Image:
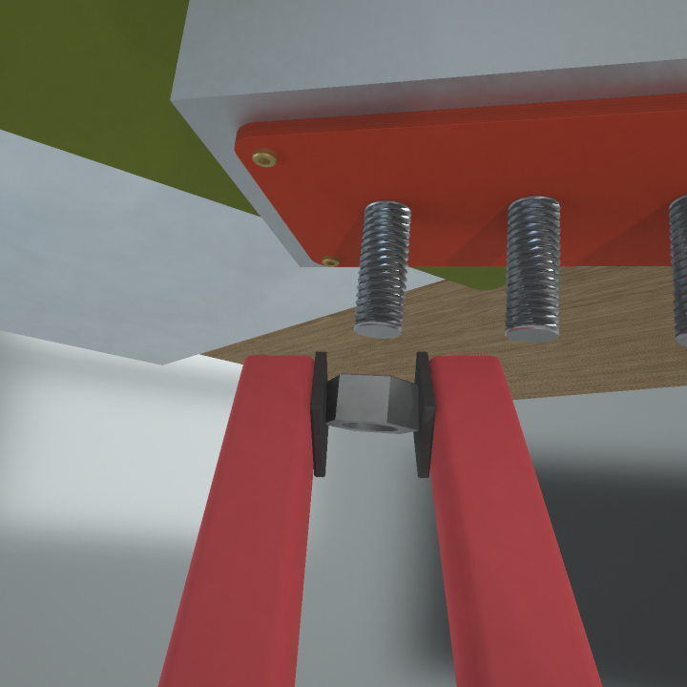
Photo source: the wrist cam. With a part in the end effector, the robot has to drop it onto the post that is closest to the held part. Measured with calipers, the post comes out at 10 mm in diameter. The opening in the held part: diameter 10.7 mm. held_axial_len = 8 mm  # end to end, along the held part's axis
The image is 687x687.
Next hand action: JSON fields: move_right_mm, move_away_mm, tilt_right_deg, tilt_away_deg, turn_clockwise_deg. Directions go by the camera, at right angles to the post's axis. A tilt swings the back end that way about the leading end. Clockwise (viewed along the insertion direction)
{"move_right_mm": 0.1, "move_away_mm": 0.1, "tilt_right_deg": 0, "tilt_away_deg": 0, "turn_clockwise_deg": 0}
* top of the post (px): x=377, y=332
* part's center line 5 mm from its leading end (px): x=371, y=408
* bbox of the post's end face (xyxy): [353, 324, 402, 338]
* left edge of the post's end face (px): x=353, y=330
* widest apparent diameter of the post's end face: 49 px
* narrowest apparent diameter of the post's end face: 13 px
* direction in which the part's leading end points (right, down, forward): [0.09, -0.96, 0.25]
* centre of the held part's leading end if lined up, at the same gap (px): x=373, y=383
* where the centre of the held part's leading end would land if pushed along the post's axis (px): x=377, y=331
